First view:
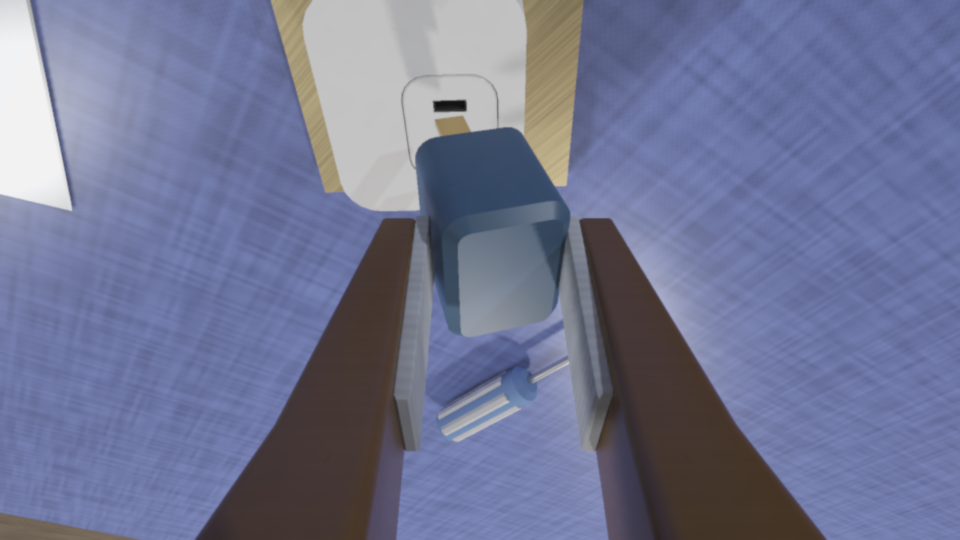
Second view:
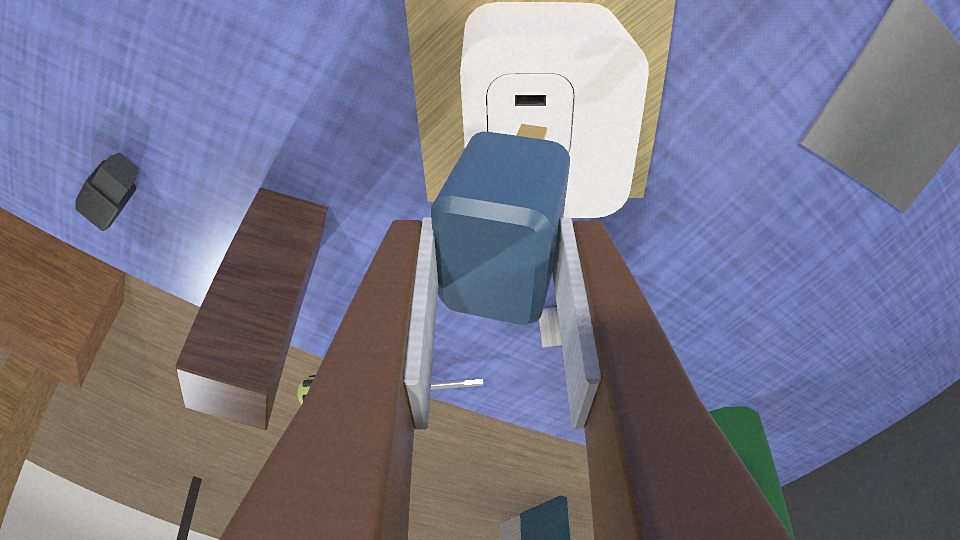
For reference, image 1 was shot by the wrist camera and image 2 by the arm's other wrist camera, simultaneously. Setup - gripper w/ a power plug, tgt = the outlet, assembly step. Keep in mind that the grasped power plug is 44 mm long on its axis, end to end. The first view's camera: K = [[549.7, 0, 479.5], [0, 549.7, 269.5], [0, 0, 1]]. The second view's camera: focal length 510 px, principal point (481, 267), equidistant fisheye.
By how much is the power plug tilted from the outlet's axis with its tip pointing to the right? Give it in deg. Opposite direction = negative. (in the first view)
-15

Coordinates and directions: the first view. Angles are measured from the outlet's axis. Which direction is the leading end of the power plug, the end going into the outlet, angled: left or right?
left

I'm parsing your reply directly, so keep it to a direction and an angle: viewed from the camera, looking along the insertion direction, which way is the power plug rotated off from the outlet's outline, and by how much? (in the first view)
clockwise 2°

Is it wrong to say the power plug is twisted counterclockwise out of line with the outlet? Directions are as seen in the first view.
Yes

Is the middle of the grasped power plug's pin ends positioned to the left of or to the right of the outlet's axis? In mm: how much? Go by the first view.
0 mm

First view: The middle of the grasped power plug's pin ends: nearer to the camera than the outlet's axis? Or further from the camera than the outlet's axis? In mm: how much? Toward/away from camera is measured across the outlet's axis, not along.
nearer, 2 mm

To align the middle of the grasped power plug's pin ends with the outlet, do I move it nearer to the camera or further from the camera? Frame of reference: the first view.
further

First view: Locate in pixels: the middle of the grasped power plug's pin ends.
(449, 145)

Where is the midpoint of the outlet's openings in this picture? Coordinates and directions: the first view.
(451, 130)

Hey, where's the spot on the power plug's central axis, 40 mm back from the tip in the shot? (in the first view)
(501, 265)

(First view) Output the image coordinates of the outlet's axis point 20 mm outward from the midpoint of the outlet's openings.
(448, 178)

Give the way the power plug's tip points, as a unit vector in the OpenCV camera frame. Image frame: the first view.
[-0.26, -0.68, 0.69]

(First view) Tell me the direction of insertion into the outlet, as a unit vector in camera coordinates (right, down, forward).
[0.00, -0.70, 0.71]

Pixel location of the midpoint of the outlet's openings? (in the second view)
(530, 122)

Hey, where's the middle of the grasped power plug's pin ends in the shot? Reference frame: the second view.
(533, 150)

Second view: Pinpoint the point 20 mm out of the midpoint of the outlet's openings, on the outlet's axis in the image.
(536, 163)

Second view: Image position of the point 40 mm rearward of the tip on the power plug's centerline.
(492, 256)

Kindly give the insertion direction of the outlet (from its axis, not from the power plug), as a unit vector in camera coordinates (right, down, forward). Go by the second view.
[0.00, -0.70, 0.71]

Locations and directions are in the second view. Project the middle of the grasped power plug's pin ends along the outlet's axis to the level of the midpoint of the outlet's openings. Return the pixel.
(529, 129)

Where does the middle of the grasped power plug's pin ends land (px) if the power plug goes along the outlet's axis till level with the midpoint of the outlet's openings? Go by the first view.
(451, 121)
